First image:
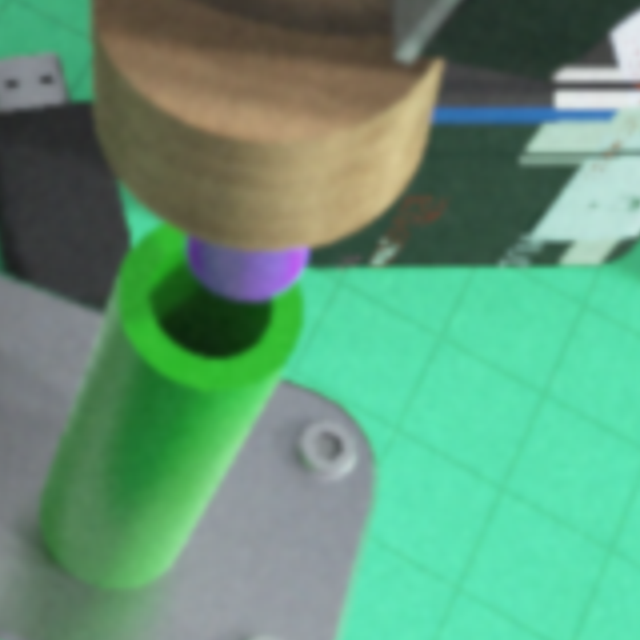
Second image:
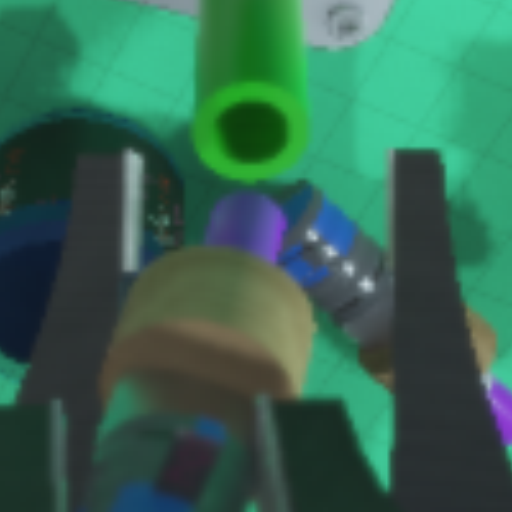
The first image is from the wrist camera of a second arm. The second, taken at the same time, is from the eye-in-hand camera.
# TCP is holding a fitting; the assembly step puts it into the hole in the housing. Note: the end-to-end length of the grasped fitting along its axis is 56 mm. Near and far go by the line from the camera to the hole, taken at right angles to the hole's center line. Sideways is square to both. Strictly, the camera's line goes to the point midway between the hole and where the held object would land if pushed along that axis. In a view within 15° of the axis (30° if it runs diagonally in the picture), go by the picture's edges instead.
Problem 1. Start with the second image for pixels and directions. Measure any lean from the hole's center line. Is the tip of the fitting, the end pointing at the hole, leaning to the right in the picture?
Yes
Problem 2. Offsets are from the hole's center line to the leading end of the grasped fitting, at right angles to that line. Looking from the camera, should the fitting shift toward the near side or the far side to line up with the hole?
Near side
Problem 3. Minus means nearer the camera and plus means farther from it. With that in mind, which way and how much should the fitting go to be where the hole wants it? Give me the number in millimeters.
-2.1 mm
